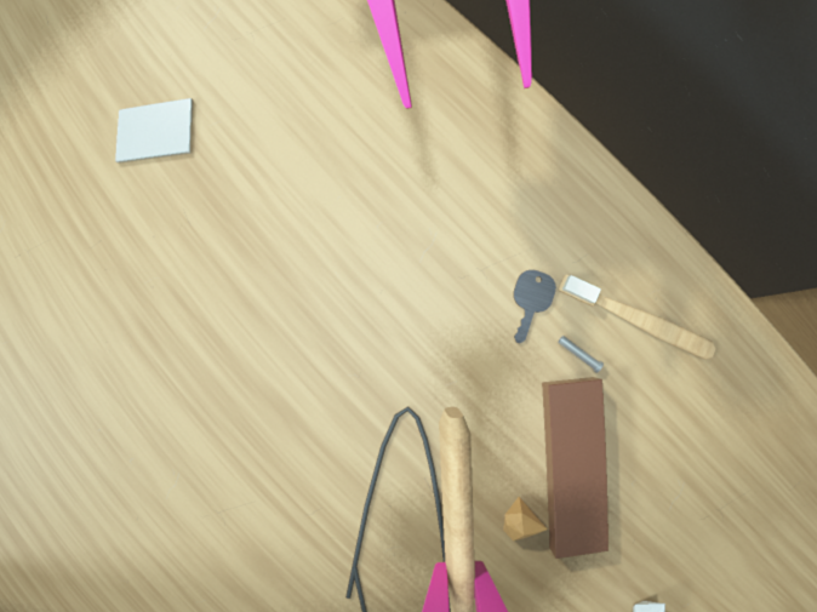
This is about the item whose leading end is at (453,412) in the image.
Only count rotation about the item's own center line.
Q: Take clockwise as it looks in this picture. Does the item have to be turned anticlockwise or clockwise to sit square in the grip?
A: clockwise
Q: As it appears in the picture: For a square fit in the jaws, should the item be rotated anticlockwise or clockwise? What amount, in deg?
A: clockwise, 10.8°
